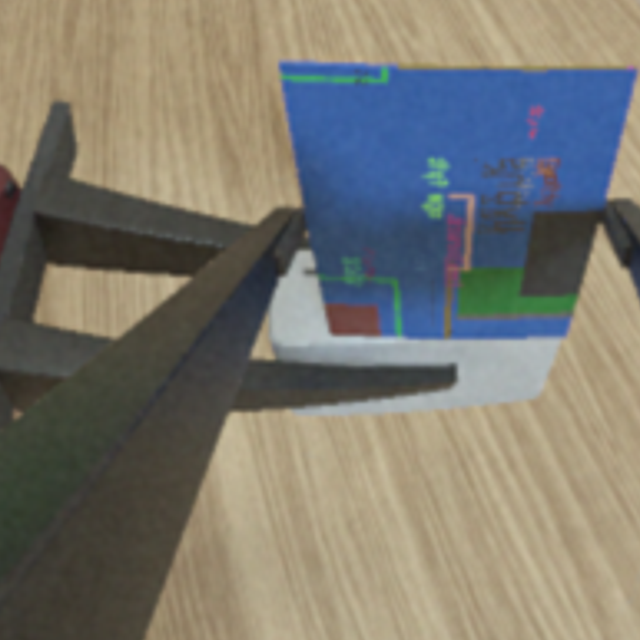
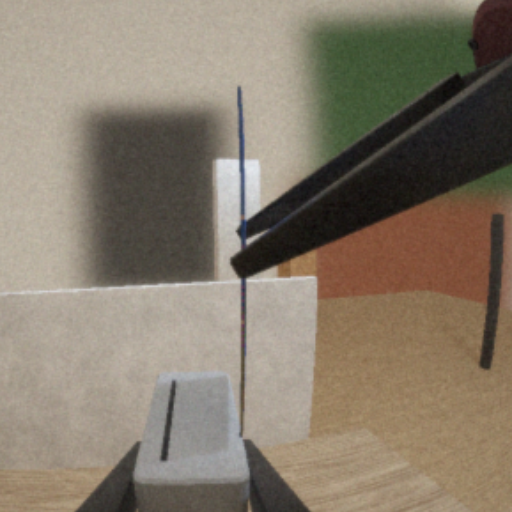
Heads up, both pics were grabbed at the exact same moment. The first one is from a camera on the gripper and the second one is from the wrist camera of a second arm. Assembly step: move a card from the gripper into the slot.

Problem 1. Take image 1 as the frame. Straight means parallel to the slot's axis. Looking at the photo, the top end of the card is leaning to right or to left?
left
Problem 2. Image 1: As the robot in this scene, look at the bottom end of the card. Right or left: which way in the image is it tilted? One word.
right
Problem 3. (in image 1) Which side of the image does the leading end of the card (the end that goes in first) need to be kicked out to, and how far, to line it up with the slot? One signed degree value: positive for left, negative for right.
2°
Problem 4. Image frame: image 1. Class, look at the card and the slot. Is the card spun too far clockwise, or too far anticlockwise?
clockwise
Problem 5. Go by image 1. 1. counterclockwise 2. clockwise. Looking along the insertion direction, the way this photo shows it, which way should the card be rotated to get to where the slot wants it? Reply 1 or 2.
1
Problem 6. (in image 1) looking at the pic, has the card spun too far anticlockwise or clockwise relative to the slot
clockwise
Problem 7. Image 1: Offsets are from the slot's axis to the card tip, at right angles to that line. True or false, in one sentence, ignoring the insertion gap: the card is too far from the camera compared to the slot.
False, it is not too far from the camera.
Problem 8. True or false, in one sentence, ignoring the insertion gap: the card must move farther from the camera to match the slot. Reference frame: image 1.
True, it must move farther from the camera.
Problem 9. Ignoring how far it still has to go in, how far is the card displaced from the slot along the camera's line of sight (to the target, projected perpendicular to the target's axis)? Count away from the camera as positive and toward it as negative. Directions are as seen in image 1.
-21.9 mm
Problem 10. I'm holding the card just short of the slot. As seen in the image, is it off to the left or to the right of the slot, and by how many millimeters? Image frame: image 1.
To the right, 9.5 mm
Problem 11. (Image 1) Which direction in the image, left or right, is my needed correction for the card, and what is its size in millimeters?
Left, 9.5 mm
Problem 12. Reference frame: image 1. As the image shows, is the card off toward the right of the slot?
Yes
